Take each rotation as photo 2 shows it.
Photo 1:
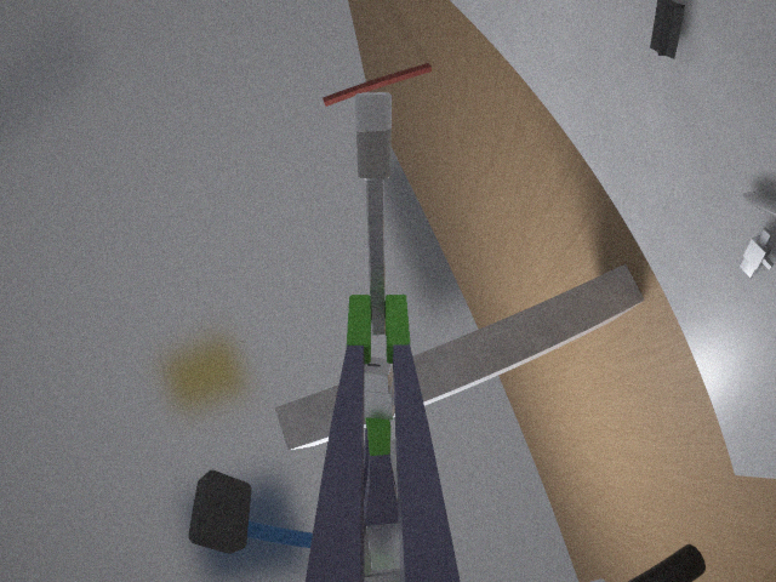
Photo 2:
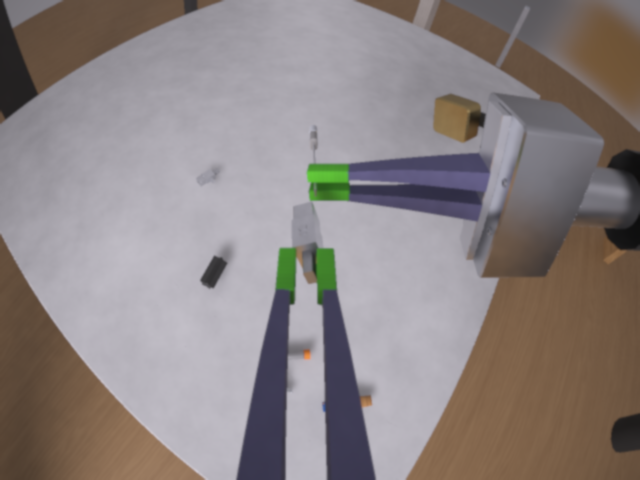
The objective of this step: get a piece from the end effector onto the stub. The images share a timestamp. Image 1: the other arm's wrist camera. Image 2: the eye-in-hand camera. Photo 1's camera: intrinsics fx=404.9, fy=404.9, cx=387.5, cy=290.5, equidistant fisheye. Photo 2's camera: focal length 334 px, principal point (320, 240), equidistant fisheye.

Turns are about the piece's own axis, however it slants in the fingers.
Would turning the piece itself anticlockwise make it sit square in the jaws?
no
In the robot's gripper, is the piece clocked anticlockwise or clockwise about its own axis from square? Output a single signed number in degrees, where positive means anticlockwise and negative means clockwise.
17.4
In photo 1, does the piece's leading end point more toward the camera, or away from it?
toward
